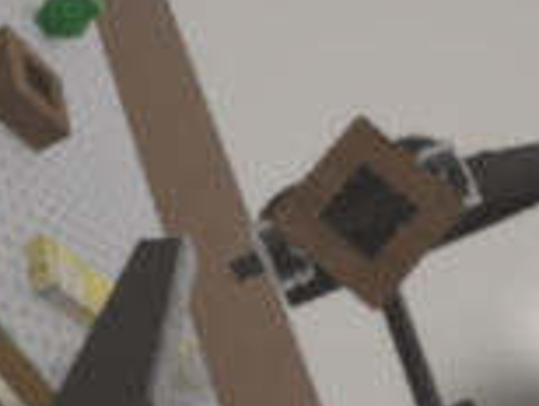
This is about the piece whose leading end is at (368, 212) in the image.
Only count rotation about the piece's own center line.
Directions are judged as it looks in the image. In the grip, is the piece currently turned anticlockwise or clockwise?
Anticlockwise
